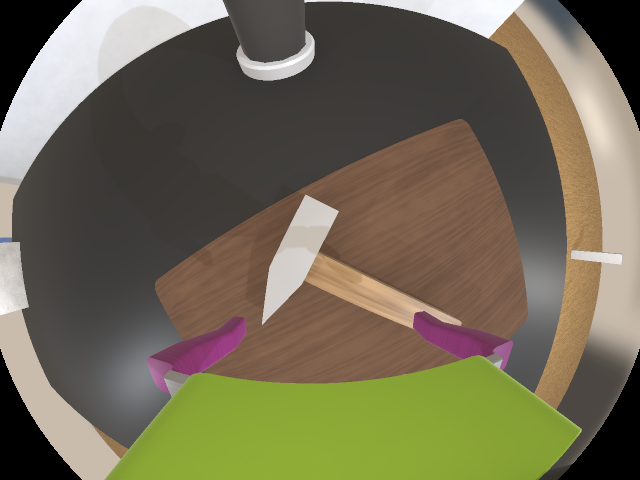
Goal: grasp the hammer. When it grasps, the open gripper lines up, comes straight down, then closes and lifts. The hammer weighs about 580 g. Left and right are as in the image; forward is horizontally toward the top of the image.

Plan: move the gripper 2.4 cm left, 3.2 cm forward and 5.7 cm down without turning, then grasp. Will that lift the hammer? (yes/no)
yes

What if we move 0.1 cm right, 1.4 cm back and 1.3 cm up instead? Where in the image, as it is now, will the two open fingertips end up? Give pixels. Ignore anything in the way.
(243, 355) and (420, 348)

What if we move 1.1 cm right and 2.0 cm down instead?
(270, 315) and (415, 309)

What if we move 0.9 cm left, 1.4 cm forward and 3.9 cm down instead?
(248, 288) and (384, 287)

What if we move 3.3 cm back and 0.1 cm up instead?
(251, 369) and (407, 363)

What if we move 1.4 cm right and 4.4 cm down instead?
(278, 304) and (405, 299)

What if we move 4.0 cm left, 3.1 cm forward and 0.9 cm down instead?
(194, 273) and (353, 275)

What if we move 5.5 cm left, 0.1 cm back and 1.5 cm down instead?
(186, 310) and (327, 318)
